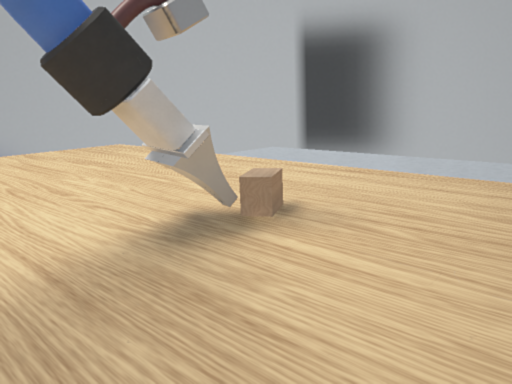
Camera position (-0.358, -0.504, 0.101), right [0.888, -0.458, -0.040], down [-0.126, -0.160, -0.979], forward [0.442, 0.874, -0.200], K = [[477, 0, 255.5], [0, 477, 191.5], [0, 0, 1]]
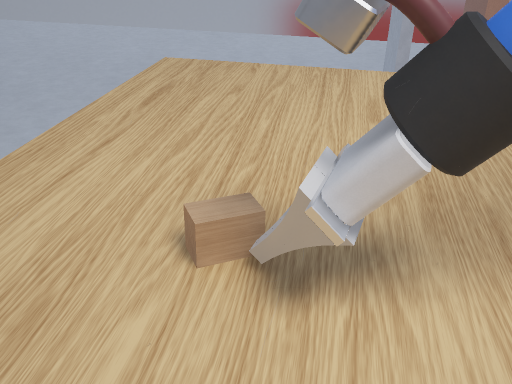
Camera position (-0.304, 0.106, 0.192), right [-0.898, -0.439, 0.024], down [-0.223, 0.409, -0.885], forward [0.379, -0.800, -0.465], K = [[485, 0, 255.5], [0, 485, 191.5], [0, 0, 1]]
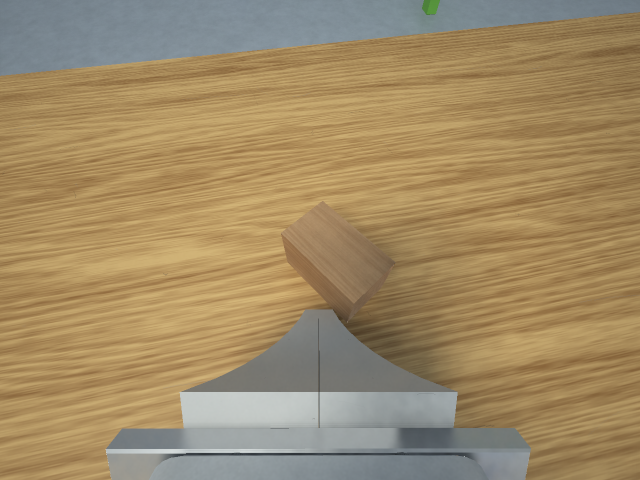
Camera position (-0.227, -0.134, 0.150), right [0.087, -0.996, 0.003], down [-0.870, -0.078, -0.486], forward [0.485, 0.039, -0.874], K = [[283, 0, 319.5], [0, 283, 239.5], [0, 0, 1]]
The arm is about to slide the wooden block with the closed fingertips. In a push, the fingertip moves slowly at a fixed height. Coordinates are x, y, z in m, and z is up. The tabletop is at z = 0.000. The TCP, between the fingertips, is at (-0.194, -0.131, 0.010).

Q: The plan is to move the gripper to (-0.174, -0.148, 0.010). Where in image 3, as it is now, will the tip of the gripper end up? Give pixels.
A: (355, 282)

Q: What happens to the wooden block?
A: It slides, and turns counterclockwise by about 35° (seen from above).
